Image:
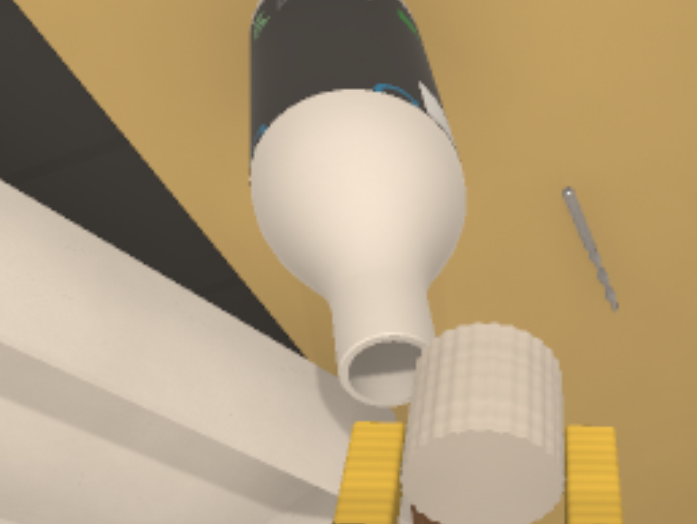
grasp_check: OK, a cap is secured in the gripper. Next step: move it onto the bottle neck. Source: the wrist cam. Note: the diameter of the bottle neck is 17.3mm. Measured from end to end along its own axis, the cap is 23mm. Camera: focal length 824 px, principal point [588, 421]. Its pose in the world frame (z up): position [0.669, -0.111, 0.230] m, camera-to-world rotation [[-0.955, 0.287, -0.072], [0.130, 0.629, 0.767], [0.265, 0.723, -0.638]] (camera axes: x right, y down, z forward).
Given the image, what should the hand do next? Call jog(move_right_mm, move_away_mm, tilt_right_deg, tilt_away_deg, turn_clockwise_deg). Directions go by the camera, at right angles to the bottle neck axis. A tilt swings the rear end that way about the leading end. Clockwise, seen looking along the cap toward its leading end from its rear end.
jog(-15.9, -0.7, 13, 2, 0)

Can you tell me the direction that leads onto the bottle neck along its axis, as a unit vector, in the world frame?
[0.00, 0.00, -1.00]

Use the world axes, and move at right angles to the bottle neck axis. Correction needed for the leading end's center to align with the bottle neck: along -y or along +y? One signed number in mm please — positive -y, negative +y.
2.6

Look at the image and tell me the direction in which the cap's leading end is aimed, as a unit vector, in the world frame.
[-0.22, 0.06, -0.97]
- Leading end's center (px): [489, 378]
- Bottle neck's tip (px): [391, 372]
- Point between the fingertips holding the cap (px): [486, 437]
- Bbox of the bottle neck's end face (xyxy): [338, 333, 441, 407]
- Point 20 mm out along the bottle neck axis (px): [405, 460]
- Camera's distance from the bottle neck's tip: 14.5 cm
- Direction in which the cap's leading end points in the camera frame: [-0.04, -0.73, 0.68]
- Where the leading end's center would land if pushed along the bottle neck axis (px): [483, 357]
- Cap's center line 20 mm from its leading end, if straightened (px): [513, 467]
